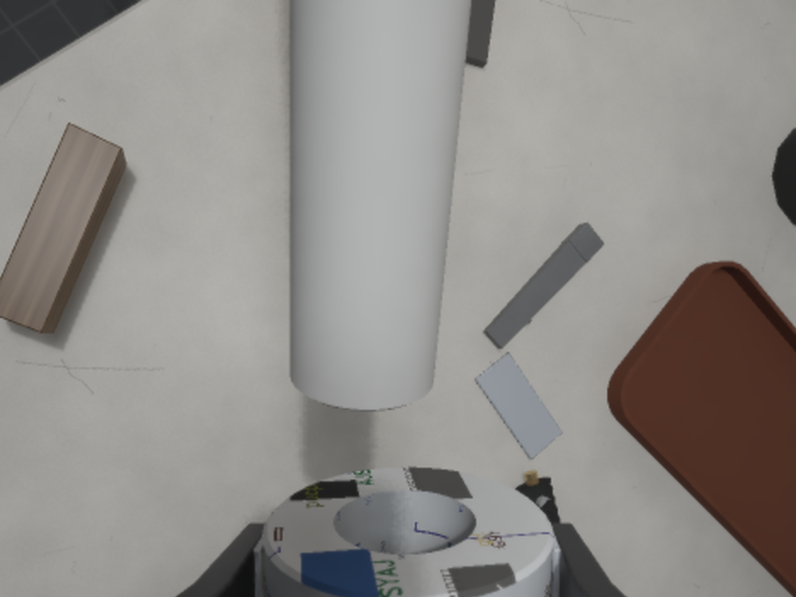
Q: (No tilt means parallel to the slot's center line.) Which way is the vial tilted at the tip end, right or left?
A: Left
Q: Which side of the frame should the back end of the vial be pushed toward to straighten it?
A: Left
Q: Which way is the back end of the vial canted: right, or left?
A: It's canted right.
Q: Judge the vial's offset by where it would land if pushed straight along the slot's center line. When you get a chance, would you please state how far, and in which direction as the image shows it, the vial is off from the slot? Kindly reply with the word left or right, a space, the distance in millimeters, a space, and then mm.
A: left 8.0 mm
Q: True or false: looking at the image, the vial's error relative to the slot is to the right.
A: False
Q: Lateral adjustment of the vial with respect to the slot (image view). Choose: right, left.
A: Right
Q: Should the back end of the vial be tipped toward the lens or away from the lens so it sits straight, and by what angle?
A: Away from the lens, 10°
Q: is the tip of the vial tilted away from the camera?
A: yes
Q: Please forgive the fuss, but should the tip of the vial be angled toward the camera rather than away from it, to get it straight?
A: Yes
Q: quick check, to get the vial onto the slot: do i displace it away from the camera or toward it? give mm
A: away from the camera, 2.1 mm
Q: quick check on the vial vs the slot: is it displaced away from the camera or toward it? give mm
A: toward the camera, 2.1 mm
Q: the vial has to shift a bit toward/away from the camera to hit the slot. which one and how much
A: away, 2.1 mm
